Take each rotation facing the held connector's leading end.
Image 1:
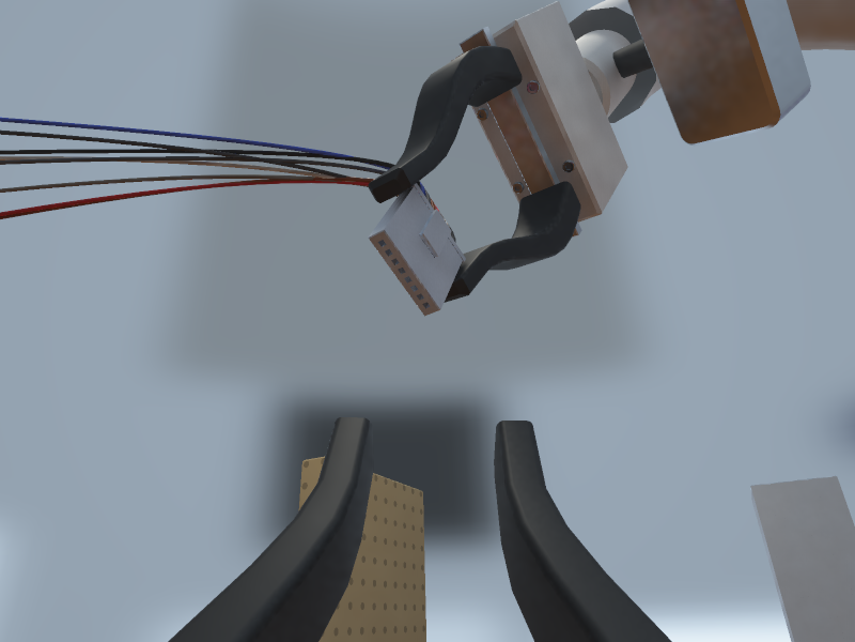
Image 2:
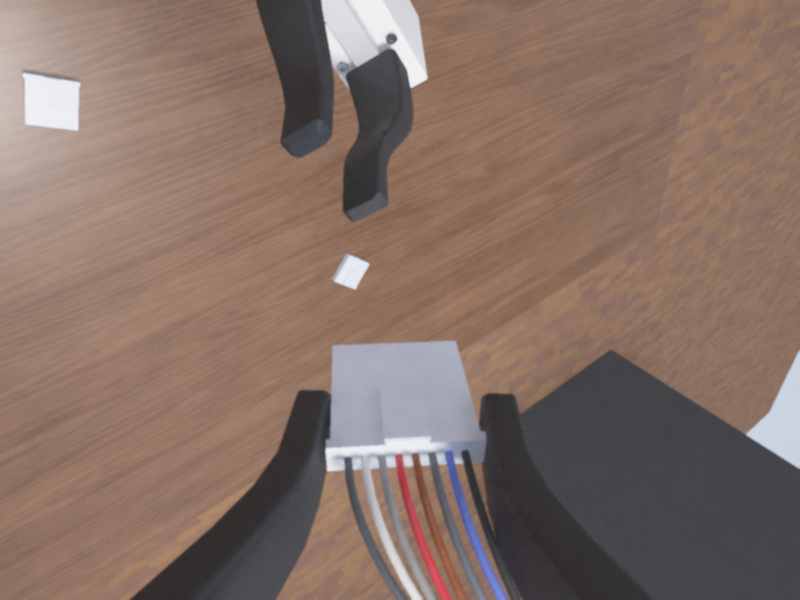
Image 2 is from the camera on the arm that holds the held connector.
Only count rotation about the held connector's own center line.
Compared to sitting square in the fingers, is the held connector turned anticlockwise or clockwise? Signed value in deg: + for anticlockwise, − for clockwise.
1.6
